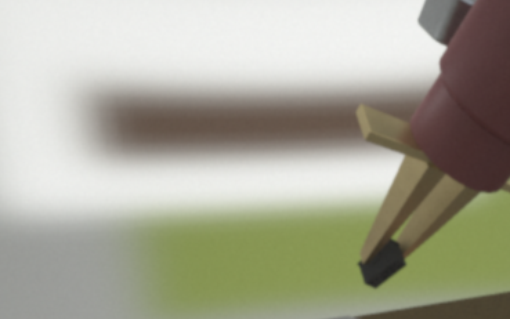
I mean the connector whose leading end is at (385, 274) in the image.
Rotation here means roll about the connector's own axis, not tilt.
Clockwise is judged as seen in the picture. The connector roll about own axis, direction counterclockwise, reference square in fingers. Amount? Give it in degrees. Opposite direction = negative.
-18
